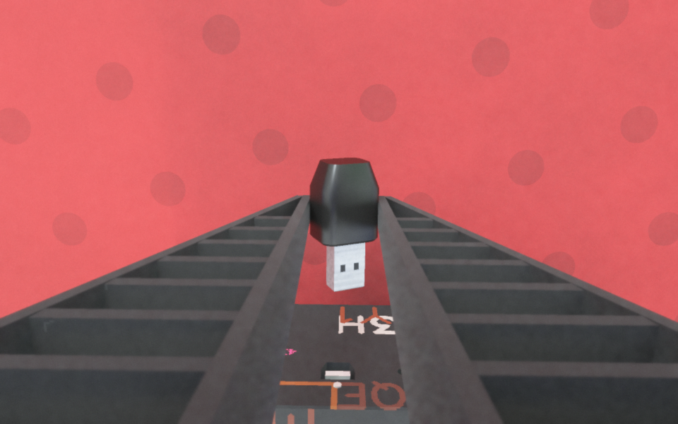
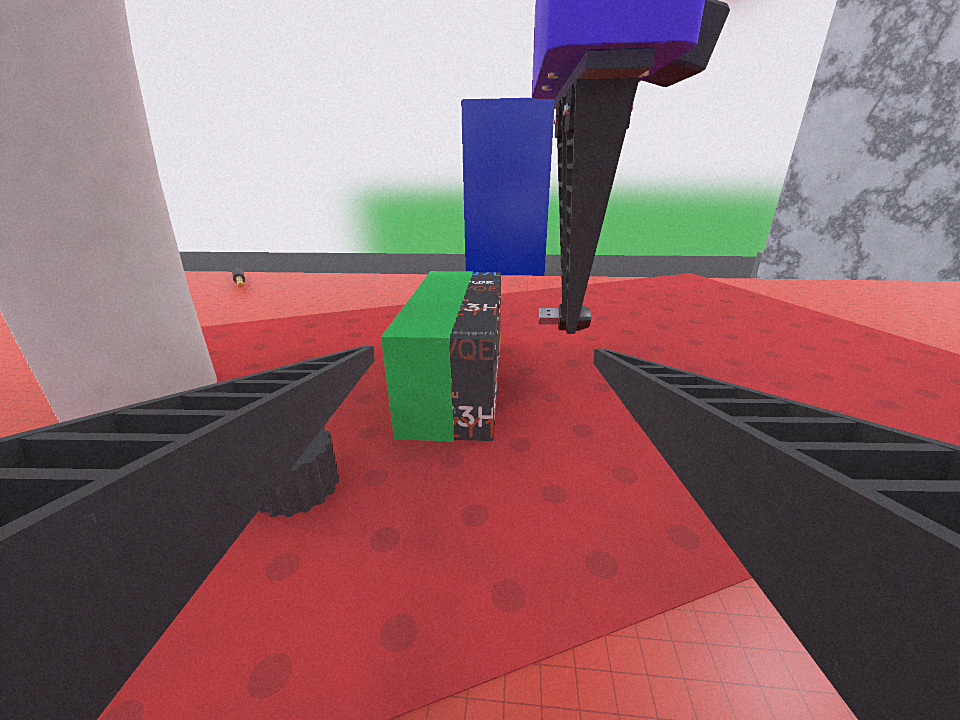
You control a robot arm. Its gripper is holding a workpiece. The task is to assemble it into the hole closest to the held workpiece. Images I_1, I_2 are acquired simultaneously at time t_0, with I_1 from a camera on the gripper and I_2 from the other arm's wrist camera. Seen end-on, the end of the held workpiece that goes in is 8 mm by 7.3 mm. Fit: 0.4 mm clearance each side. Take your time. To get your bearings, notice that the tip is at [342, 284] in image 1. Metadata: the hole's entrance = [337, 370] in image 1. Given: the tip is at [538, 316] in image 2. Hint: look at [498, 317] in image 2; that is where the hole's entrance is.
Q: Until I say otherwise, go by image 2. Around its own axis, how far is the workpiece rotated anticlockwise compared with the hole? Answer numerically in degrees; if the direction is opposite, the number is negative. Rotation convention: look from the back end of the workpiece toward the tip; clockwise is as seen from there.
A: 25
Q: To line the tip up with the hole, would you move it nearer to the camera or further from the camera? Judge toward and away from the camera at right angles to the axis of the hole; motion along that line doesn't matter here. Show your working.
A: Image 2: tip at [538, 316], hole at [498, 317]
Image 1: tip at [342, 284], hole at [337, 370]
Let g be the gap along the axis, d the offset away from image 2's camera, and s the offset downward in image 2
s ≈ -0.9 mm
In image 2 it looks 24.6 mm out along the axis: 1.0 g + 0.03 d = 24.6
In image 1 it looks 1.0 mm across the axis (right is positive): -0.94 d + 0.35 s = 1.0
Solving: g = 24.6 mm, d = -1.4 mm
Answer: Further
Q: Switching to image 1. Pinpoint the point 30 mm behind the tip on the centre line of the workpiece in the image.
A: [344, 162]
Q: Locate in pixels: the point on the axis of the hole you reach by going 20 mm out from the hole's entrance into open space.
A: [338, 299]
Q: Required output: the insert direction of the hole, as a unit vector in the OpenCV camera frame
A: [-0.01, 0.97, 0.25]
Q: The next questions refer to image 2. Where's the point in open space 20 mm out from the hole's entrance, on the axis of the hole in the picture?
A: [531, 318]
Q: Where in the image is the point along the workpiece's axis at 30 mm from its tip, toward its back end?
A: [588, 317]
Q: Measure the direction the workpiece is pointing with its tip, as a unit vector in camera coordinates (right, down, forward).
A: [-1.00, -0.02, 0.07]
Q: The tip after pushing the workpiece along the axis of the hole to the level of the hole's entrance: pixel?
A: [498, 316]
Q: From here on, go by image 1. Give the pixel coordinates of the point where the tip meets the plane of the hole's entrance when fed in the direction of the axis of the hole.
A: [341, 373]
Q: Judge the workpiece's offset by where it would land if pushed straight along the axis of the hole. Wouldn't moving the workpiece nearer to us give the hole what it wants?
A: No
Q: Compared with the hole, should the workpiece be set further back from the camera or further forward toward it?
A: Further back
